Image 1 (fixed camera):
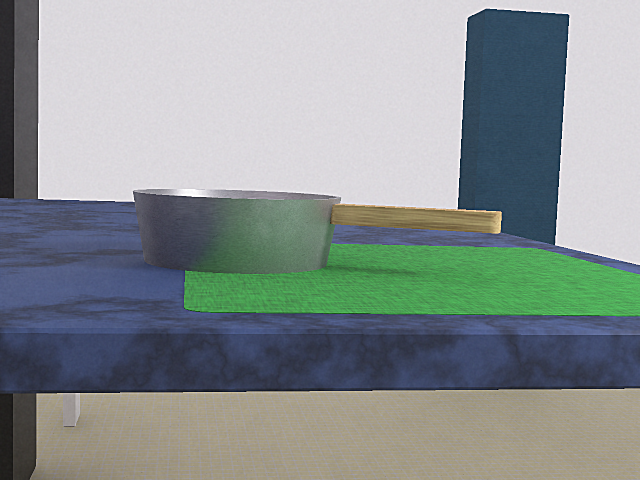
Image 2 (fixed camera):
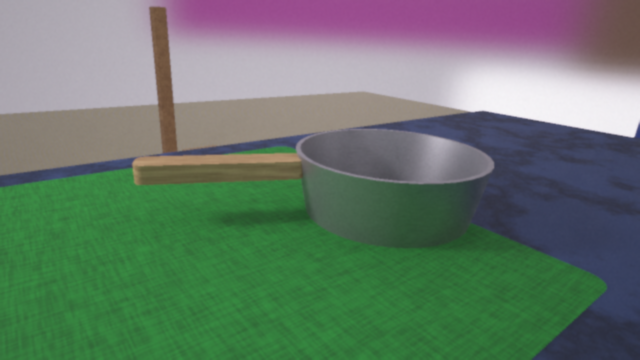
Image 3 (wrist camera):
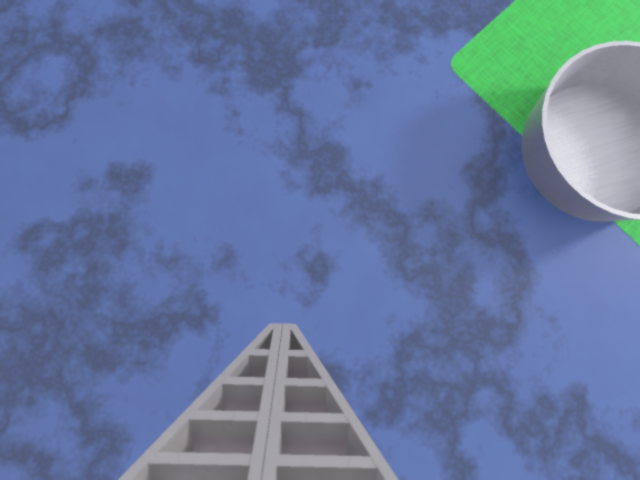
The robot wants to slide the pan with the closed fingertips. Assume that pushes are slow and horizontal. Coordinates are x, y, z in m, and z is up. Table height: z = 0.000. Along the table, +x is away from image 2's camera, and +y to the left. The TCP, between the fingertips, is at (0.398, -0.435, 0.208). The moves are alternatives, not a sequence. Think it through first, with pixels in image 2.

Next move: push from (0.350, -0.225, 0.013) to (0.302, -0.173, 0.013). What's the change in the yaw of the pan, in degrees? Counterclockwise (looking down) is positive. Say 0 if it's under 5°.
Center of mass: (379, 188)
Path: (449, 167) to (409, 181)
Looking along the push, its line passes 0.003 m right of the center of mass.
That leaves almost no lever to turn it.
Answer: 0

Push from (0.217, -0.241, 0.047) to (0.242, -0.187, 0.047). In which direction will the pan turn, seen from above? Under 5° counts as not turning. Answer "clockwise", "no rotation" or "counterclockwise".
Center of mass: (379, 188)
Path: (537, 181) to (449, 167)
Looking along the push, its line passes 0.002 m left of the center of mass.
That leaves almost no lever to turn it.
Answer: no rotation
